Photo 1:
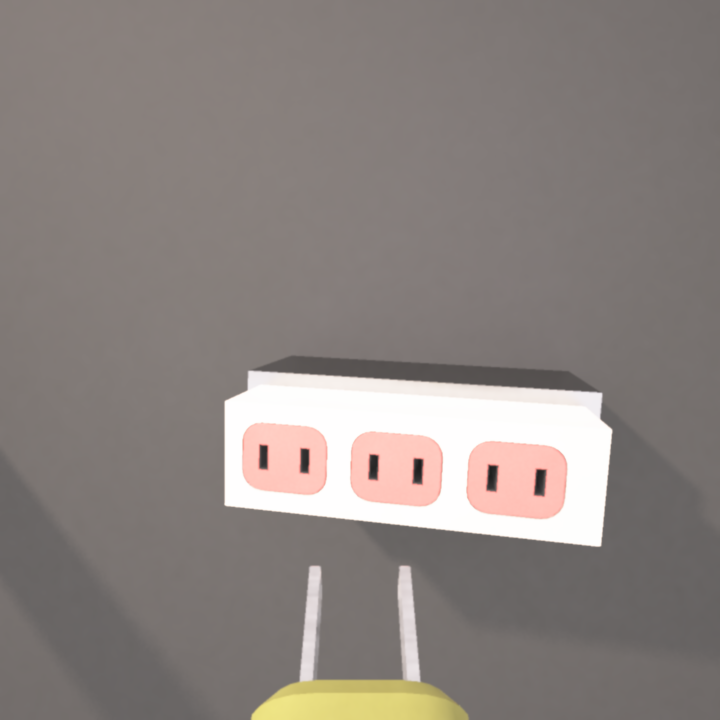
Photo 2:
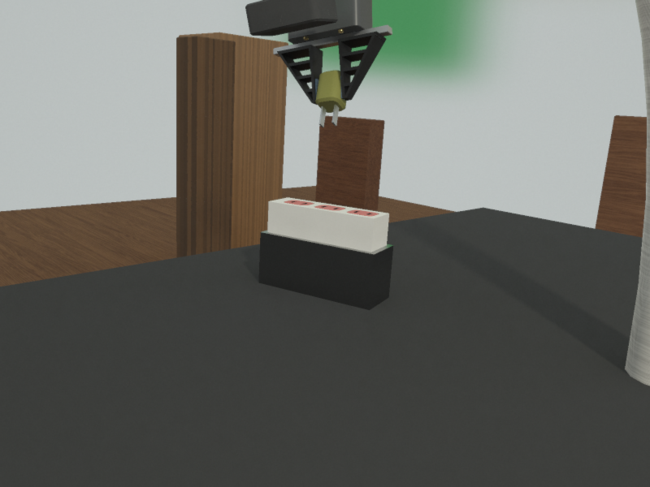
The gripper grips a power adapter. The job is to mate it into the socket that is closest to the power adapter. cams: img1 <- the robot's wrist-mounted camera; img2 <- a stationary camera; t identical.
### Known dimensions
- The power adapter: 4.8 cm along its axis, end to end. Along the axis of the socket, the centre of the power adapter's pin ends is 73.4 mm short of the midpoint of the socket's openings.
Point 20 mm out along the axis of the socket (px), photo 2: (331, 185)
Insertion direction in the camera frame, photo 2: [-0.06, 0.97, 0.23]
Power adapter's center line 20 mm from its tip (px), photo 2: (330, 104)
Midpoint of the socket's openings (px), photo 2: (329, 207)
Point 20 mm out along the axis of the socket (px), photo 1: (386, 495)
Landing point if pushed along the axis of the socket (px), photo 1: (406, 441)

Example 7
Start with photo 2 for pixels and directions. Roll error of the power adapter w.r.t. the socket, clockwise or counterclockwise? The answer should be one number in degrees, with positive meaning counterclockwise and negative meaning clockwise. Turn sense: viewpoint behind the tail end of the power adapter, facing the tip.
-1
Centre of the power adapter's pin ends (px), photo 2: (327, 125)
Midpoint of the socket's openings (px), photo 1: (395, 469)
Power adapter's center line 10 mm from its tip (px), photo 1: (360, 647)

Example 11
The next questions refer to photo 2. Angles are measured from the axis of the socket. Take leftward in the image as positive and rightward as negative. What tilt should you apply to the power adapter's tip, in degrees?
-4°

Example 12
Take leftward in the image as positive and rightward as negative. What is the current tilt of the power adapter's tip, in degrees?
4°

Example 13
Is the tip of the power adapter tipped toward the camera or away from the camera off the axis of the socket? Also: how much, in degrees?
Toward, 30 degrees

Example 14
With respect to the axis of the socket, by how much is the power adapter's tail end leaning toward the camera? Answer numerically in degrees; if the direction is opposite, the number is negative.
-30
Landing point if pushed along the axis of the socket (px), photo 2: (322, 208)

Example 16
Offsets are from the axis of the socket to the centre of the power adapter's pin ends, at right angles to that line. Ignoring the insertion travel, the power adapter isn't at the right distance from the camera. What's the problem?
It's too close to the camera.
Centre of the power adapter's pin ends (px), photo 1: (360, 577)

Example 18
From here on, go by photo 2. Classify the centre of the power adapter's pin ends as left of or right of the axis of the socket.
Left

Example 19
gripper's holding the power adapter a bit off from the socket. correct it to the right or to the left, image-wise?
to the right
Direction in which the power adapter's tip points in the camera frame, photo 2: [-0.13, 0.95, -0.28]

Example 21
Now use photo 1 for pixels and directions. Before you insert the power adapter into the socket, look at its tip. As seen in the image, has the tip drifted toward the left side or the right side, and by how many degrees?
The left side, 17 degrees

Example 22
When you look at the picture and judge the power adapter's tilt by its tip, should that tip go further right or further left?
The tip should go further right.
